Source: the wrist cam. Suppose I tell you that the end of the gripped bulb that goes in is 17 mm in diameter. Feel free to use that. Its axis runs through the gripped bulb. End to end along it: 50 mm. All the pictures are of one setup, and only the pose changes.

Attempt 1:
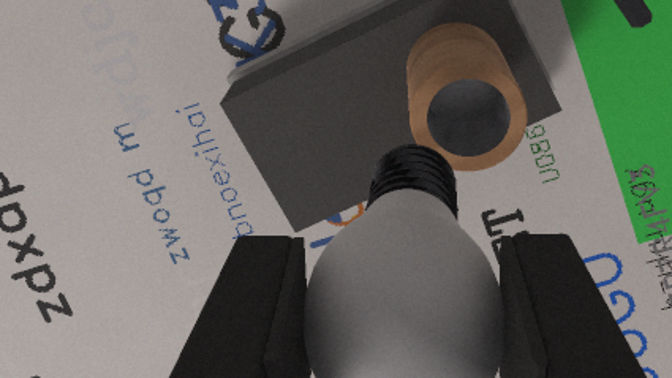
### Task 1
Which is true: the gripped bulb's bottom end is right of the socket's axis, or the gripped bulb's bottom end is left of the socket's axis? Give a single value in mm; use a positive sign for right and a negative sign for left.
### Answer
-13

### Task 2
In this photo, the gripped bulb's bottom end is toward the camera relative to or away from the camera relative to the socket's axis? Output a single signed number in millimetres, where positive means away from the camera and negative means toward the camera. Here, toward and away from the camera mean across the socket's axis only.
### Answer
4

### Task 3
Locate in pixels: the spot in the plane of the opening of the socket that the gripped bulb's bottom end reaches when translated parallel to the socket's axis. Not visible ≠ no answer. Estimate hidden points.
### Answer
[411, 141]

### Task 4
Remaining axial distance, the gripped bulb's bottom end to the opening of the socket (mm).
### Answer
16 mm

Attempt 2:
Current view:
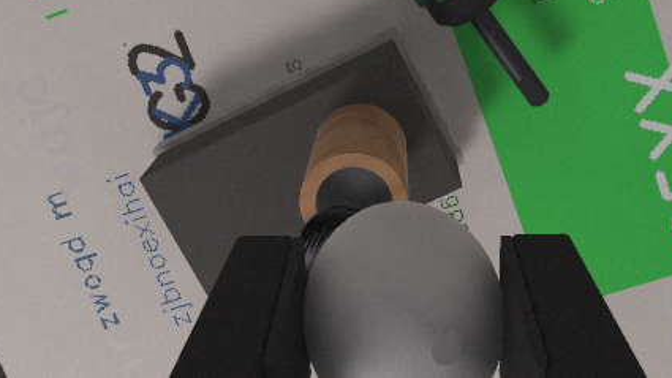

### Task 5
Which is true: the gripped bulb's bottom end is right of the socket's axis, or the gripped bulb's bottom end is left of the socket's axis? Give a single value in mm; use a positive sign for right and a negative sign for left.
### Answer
-3

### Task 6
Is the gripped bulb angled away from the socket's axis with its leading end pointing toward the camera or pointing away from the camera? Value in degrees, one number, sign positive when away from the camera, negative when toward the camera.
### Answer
22.7

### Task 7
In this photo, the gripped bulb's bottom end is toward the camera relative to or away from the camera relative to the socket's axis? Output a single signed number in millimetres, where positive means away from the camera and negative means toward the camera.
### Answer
-5

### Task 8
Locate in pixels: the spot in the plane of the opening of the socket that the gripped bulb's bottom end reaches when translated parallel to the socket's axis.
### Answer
[346, 182]

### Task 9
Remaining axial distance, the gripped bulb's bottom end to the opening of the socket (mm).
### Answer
26 mm

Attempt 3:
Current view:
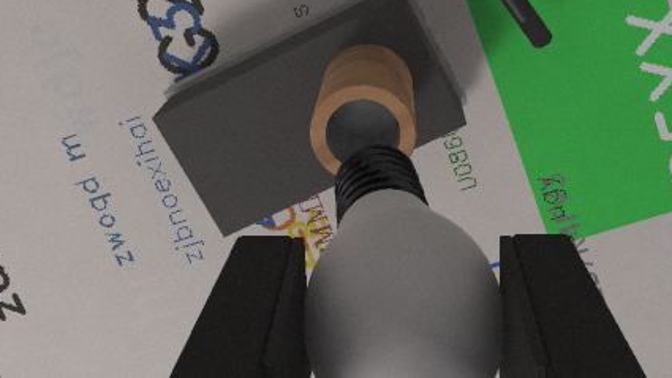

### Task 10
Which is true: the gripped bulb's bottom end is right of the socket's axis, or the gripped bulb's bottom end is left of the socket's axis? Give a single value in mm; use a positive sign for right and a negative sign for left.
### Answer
4

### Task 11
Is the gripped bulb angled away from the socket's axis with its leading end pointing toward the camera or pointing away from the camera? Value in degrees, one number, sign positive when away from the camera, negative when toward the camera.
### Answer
0.6

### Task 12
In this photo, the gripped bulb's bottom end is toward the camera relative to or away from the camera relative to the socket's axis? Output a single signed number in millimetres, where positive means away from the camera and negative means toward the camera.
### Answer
-5

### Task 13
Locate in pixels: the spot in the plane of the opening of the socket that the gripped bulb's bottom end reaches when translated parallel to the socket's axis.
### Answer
[378, 117]

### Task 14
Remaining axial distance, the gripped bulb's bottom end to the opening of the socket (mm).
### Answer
29 mm

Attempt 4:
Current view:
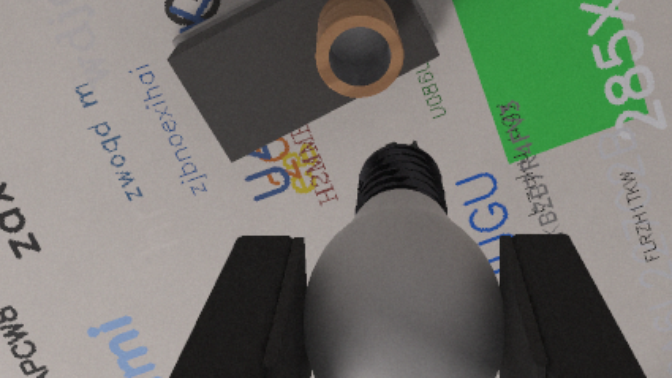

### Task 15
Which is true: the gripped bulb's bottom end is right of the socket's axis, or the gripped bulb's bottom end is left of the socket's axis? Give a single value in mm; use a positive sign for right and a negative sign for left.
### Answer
5

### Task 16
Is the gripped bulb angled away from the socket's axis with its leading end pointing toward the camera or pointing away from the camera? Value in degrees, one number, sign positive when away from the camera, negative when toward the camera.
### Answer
1.4

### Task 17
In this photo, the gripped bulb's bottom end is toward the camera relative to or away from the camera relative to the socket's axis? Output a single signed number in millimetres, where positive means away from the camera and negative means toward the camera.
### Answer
3

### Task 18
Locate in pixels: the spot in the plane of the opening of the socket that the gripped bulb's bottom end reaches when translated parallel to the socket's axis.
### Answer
[378, 64]

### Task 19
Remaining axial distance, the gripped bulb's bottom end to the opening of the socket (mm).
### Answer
63 mm

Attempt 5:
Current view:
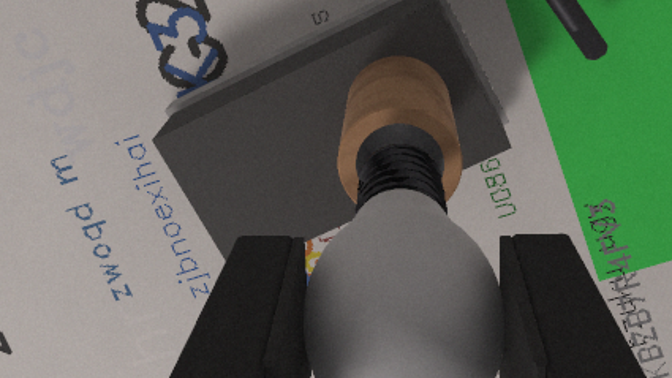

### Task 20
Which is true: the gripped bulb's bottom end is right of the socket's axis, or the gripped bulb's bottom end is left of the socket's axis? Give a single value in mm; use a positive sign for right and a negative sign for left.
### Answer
0

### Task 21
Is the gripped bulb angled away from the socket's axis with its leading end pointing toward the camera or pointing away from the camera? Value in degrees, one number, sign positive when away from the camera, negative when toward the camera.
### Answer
0.0

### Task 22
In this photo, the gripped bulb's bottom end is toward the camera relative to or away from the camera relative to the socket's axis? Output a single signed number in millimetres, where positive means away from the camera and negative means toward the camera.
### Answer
0

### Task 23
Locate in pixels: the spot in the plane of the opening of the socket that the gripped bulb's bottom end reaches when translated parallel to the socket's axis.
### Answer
[400, 164]

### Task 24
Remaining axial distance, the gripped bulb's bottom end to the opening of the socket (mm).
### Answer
6 mm

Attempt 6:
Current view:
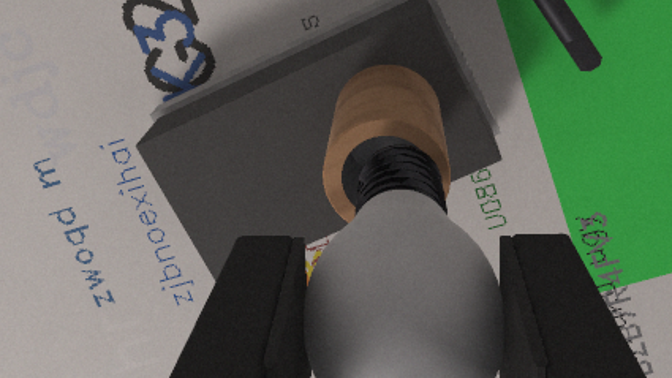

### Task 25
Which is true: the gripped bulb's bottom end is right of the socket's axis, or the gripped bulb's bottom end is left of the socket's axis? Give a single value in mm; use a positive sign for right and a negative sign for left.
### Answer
3

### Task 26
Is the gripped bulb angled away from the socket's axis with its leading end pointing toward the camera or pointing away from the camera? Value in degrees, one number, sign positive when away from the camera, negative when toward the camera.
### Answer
0.4

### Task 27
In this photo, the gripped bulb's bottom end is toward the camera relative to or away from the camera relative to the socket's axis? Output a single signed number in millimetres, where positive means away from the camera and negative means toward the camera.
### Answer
-1

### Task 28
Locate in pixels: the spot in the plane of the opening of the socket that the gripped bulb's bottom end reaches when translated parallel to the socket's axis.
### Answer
[400, 174]

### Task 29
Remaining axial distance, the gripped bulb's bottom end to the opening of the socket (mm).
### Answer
3 mm
